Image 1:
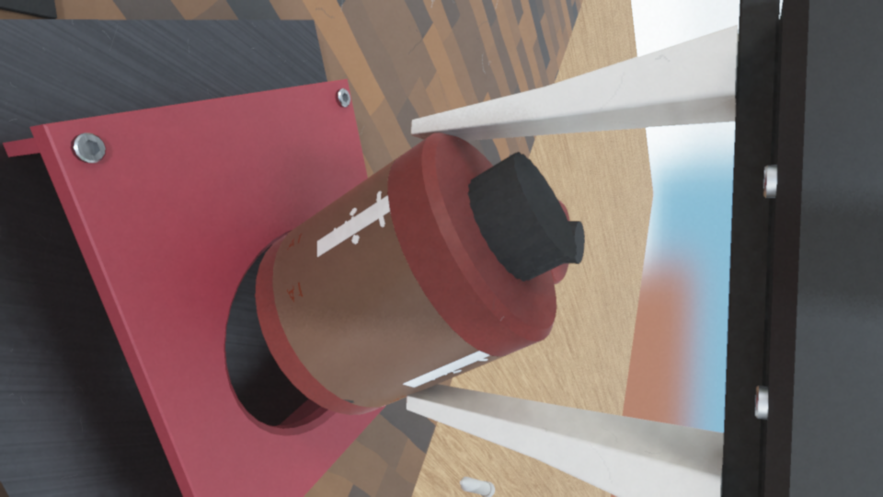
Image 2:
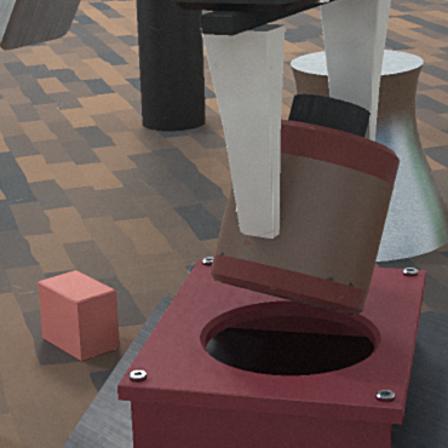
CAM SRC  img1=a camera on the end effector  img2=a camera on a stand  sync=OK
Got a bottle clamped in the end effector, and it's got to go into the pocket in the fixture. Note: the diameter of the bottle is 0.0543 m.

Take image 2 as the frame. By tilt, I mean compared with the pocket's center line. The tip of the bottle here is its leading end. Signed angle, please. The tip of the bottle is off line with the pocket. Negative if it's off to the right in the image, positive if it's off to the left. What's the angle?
14°

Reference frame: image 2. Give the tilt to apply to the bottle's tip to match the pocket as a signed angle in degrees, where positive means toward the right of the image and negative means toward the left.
+14°

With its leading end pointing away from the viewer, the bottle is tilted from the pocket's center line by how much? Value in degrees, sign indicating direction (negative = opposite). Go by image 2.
-24

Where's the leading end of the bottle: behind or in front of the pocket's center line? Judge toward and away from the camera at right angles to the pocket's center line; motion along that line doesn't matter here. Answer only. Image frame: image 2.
behind

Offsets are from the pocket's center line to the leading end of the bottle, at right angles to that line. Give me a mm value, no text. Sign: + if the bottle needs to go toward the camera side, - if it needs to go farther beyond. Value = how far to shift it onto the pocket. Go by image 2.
6

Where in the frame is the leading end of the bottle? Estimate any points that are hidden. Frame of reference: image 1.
(333,320)

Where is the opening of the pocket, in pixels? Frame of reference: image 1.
(312,328)

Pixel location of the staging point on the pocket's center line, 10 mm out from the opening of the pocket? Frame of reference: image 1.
(337,332)

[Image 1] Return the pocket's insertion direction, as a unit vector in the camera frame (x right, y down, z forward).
[-0.87, -0.03, 0.49]

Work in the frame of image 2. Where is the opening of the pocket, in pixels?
(289,335)

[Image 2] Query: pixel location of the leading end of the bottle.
(284,297)

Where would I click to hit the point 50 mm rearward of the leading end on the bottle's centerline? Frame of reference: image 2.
(319,157)

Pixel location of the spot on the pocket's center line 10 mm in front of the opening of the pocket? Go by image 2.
(289,309)

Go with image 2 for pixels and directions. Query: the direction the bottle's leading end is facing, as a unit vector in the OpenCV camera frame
[-0.24, 0.97, -0.03]

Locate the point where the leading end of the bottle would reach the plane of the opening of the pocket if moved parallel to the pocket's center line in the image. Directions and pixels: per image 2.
(285,328)

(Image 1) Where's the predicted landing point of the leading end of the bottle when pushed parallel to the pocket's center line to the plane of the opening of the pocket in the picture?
(302,316)

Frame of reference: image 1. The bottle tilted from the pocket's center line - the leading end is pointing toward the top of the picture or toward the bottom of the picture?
down

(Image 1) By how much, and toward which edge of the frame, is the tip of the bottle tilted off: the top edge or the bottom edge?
27° toward the bottom edge

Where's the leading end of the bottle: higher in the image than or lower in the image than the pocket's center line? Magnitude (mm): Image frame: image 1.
higher, 3 mm

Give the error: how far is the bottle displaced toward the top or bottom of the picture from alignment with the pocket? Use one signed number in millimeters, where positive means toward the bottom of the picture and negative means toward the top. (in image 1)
-3 mm
